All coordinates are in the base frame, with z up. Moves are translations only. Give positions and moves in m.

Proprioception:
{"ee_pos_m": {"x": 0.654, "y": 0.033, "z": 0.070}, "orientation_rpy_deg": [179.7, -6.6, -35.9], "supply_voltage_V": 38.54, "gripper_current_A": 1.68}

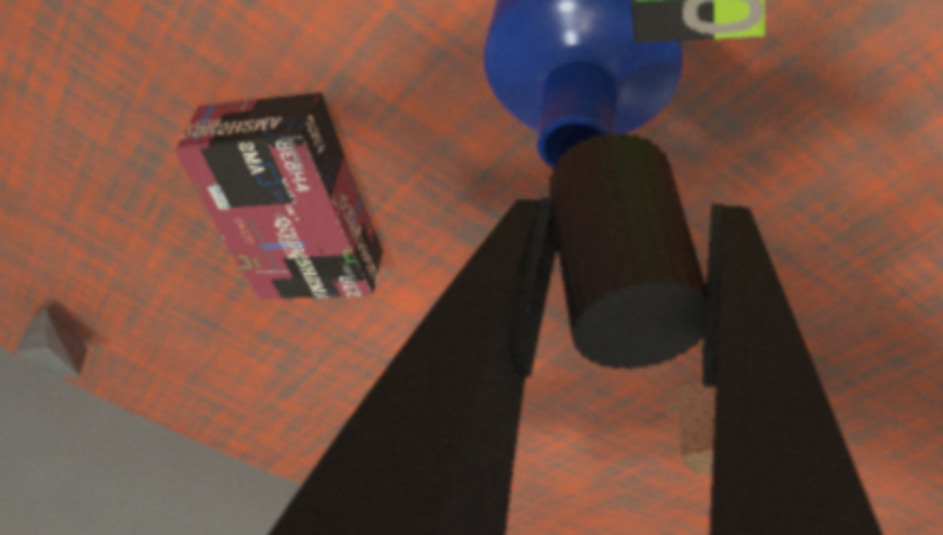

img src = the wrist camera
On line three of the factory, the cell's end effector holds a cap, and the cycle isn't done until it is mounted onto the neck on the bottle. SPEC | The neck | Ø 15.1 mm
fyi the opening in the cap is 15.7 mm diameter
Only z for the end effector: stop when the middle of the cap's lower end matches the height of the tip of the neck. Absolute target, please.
{"x": 0.654, "y": 0.033, "z": 0.055}

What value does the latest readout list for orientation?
[179.7, -6.6, -35.9]

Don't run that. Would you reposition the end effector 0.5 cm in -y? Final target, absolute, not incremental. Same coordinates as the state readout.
{"x": 0.654, "y": 0.028, "z": 0.070}
